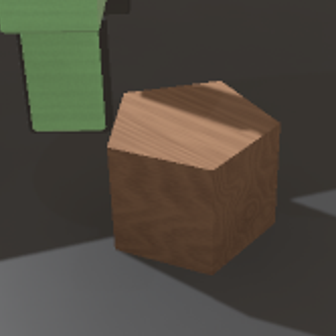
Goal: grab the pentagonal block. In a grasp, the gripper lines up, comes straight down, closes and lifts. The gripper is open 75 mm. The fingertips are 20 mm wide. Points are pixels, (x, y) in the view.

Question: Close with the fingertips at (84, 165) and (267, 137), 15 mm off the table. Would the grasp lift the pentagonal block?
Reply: Yes
